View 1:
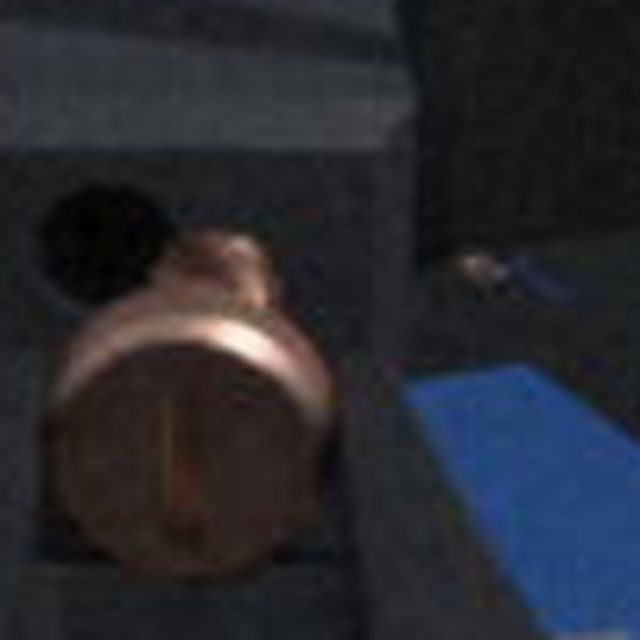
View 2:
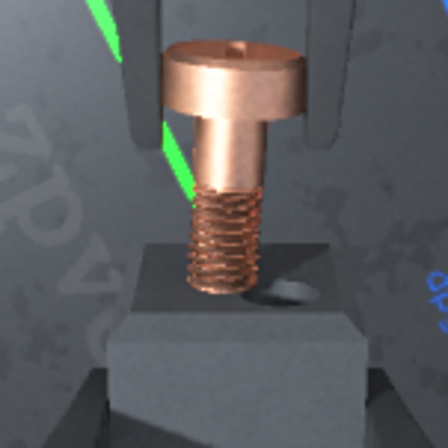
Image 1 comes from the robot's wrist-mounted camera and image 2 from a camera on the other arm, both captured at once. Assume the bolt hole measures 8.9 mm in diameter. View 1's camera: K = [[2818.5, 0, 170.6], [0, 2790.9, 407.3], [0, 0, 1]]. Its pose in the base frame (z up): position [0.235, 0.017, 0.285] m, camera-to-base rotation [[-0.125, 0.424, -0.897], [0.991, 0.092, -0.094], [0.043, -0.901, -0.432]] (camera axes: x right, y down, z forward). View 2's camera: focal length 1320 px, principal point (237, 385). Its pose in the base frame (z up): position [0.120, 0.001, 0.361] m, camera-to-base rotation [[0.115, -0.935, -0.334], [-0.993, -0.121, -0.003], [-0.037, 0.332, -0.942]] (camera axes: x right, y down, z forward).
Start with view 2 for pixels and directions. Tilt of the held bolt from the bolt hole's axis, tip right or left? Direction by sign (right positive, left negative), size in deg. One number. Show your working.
Tip at (222, 283)
20 mm back along its center line: (232, 102)
If it were straight, that would be at (221, 102)
The difference has a component of 11.6 px right
At about 9.51 px/mm, that's 11.6 / 9.51 = 1.2 mm
Its rear end leans asin(1.2 / 20) = 3° that way, so its tip points left
Answer: -3

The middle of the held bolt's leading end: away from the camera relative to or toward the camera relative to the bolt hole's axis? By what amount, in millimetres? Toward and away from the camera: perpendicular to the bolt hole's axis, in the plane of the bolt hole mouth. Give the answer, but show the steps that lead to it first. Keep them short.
View 2: tip at (222, 283), bolt hole at (279, 293)
View 1: tip at (213, 292), bolt hole at (107, 253)
Let g be the gap along the axis, d the offset away from view 2's camera, and s the offset to the right in view 2
s ≈ -6.3 mm
In view 2 it looks 1.0 mm out along the axis: 0.95 g + 0.32 d + 0.01 s = 1.0
In view 1 it looks 1.7 mm out along the axis: 0.33 g + 0.94 d + 0.07 s = 1.7
Solving: g = 0.4 mm, d = 2.1 mm
Answer: 2.1 mm away
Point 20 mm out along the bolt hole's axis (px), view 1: (96, 378)
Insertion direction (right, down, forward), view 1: [0.01, -0.38, 0.92]
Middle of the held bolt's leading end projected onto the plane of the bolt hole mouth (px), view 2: (222, 286)
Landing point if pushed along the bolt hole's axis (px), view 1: (213, 290)
